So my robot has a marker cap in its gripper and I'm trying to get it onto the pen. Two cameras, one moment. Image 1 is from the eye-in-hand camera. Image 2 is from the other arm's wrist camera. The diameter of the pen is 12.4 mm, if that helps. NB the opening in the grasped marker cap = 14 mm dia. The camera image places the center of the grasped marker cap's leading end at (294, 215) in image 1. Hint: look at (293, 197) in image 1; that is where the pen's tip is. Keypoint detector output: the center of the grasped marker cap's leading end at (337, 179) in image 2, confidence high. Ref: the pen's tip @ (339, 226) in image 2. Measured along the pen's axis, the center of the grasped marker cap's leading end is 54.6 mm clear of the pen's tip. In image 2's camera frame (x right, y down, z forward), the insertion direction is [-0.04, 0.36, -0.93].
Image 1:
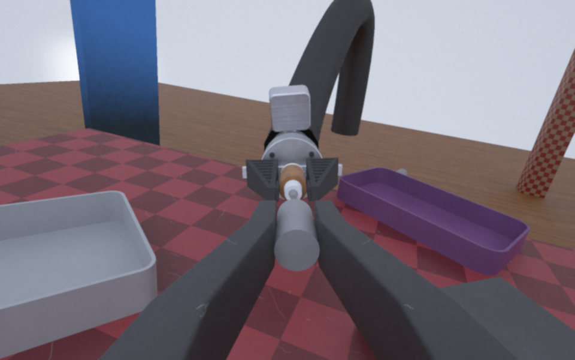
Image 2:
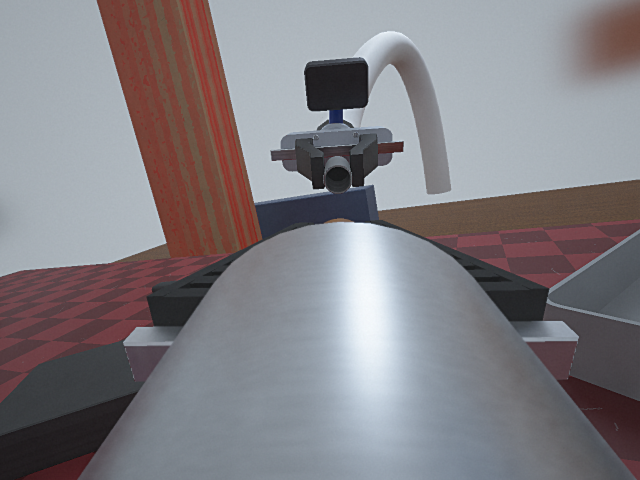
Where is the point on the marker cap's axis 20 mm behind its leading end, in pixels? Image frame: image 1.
(295, 232)
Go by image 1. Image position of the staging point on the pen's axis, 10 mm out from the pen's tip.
(293, 202)
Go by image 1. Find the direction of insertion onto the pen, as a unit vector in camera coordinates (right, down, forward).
[0.00, -0.24, 0.97]
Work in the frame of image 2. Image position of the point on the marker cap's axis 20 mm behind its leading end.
(337, 173)
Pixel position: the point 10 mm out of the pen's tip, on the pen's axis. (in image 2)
(339, 218)
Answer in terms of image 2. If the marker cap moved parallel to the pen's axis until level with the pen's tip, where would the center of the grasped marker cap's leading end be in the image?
(338, 206)
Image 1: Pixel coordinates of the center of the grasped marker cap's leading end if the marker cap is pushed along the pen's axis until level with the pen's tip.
(293, 184)
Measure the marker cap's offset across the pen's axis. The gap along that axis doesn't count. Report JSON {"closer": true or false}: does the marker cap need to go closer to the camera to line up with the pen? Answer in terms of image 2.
{"closer": false}
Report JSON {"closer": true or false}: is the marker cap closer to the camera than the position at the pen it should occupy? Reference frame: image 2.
{"closer": true}
